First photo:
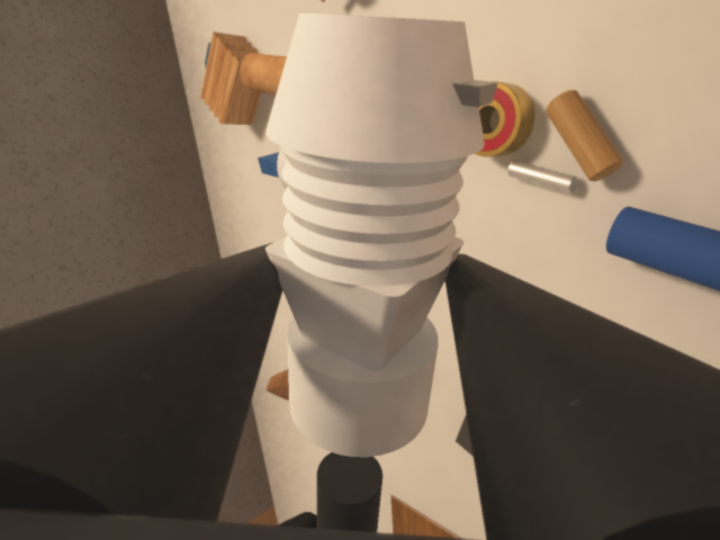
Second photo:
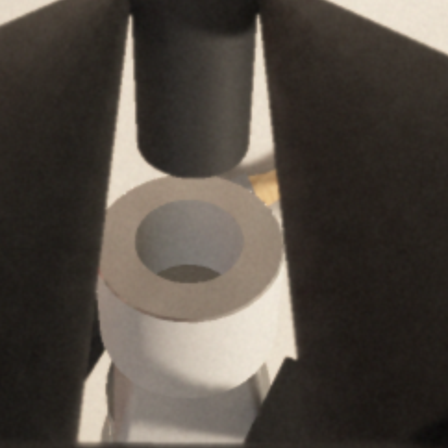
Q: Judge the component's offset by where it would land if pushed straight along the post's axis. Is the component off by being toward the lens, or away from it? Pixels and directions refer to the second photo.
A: Away from the lens, 1.2 mm.
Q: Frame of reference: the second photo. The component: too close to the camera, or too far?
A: Too far
